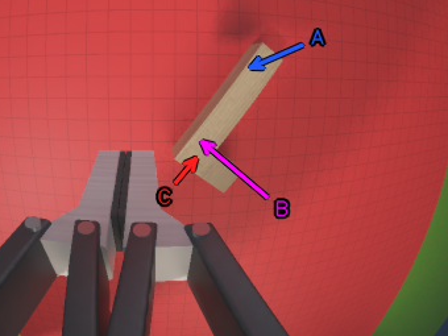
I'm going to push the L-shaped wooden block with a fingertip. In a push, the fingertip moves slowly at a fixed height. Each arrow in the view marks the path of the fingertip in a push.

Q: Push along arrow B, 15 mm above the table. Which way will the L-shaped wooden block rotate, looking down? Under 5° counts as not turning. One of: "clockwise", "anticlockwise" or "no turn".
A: clockwise
